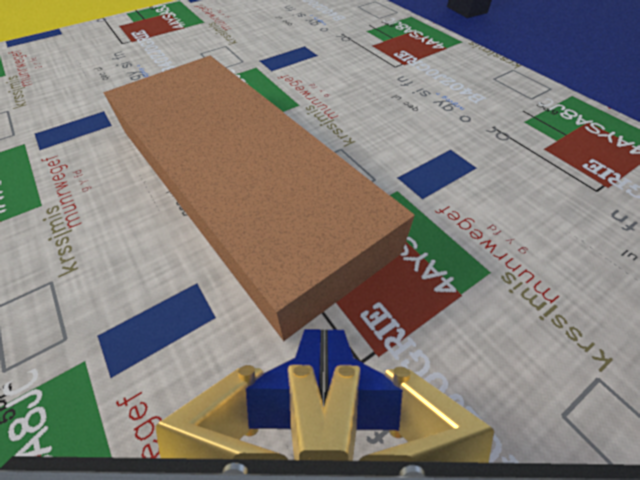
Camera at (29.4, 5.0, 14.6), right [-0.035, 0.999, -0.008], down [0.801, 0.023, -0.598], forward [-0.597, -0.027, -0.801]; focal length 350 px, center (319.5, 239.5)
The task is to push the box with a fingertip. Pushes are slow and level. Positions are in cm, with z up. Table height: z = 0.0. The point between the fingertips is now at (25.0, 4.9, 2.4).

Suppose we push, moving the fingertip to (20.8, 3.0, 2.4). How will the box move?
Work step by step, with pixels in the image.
The push goes from (324, 346) to (281, 248).
In the image, it goes mostly up.
The center of mass is at (238, 164). Projected to the push's height, it's at (234, 151).
The push's line passes through the center of mass.
Pushing up, through the center of mass, slides it with almost no turn.
Answer: It slides along with almost no turn.

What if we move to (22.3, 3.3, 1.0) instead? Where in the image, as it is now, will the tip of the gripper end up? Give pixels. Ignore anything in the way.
(287, 296)

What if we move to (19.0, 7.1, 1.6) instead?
(372, 228)

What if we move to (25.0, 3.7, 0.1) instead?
(294, 365)

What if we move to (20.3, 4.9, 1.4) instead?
(326, 254)

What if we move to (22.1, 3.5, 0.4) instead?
(292, 297)

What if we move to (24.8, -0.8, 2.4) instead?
(166, 338)
